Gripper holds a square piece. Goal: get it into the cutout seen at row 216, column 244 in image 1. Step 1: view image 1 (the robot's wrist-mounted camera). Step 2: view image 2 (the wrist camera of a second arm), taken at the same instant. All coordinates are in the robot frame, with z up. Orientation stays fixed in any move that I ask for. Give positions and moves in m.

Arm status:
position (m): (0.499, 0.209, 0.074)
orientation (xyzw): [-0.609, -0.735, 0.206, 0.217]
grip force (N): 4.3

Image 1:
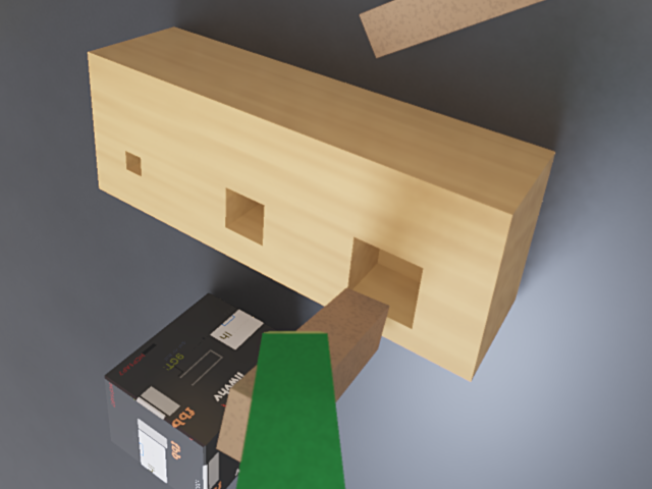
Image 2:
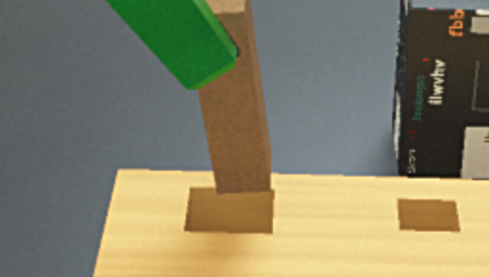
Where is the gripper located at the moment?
(0.499, 0.209, 0.074)

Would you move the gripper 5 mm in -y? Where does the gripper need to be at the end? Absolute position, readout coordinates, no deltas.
(0.499, 0.204, 0.074)

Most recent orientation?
[-0.609, -0.735, 0.206, 0.217]
